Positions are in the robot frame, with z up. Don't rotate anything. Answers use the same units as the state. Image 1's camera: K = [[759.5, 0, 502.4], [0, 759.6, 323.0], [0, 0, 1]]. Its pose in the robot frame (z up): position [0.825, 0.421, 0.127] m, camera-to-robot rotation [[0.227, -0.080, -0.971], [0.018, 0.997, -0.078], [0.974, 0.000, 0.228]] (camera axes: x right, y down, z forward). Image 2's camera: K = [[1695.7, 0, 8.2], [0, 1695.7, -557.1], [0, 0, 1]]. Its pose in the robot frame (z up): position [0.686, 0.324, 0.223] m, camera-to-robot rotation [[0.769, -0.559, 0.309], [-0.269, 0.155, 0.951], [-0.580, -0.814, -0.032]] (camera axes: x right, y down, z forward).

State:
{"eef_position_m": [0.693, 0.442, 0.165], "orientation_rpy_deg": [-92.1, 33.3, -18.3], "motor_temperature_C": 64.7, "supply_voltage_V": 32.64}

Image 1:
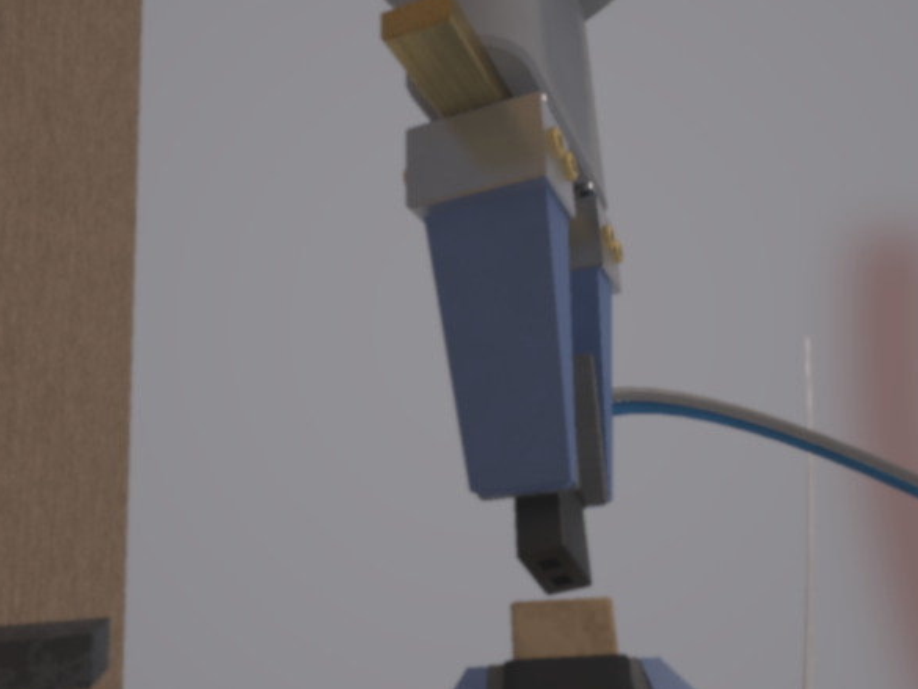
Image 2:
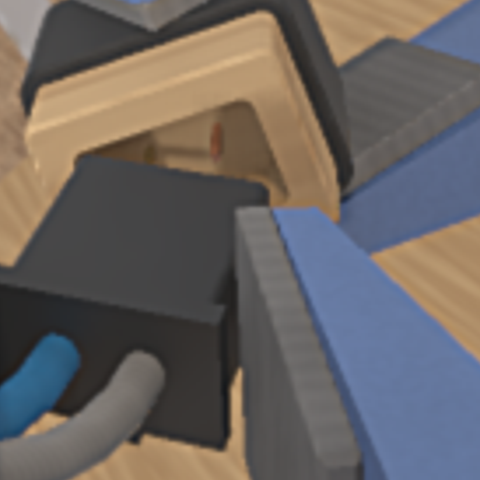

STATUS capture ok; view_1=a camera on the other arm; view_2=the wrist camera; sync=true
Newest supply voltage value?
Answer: 32.64 V

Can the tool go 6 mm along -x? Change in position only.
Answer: [-0.006, 0.000, 0.000]
